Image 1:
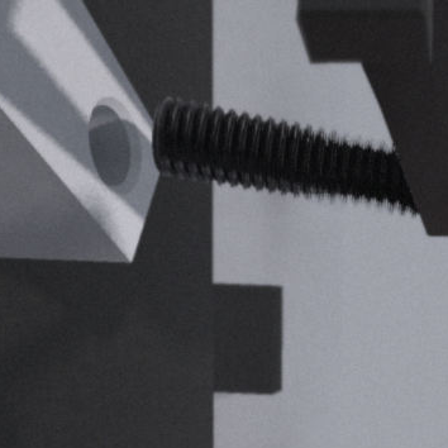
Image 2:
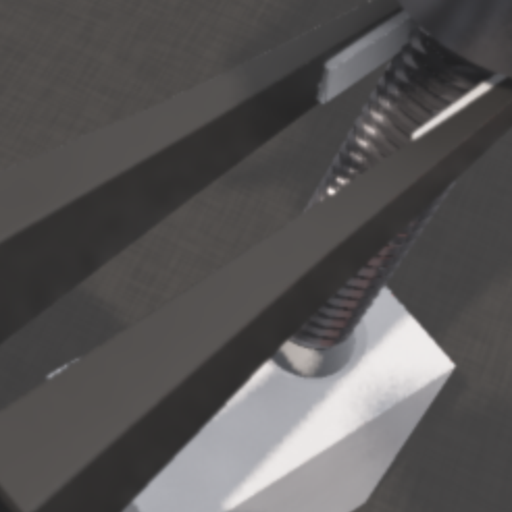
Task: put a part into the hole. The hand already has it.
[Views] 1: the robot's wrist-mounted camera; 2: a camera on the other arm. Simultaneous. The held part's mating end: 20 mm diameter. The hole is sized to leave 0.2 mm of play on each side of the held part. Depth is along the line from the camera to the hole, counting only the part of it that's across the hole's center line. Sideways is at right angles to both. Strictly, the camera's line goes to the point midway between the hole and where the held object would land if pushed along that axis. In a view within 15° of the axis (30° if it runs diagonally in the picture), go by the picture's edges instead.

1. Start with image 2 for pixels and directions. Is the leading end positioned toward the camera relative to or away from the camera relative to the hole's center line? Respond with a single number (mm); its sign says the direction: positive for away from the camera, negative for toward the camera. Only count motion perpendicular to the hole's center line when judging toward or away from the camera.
-4.9

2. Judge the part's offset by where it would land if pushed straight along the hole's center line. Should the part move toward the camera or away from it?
away

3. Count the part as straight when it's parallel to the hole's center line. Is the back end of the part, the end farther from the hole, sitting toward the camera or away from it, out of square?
Away from it

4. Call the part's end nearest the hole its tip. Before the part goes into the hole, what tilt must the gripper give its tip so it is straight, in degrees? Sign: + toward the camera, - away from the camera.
-12.2°

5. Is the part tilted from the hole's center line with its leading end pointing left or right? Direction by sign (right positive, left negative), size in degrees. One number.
-6.2
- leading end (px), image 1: (162, 135)
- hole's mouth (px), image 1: (116, 146)
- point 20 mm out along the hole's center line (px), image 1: (192, 149)
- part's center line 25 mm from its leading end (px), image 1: (264, 154)
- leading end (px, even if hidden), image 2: (304, 310)
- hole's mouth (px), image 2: (308, 329)
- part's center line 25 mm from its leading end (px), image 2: (354, 232)
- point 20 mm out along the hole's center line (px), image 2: (329, 282)
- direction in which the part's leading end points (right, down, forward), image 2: [-0.22, 0.66, 0.72]
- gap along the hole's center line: 14.7 mm
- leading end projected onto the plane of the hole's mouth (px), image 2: (290, 344)
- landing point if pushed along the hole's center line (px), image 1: (105, 133)
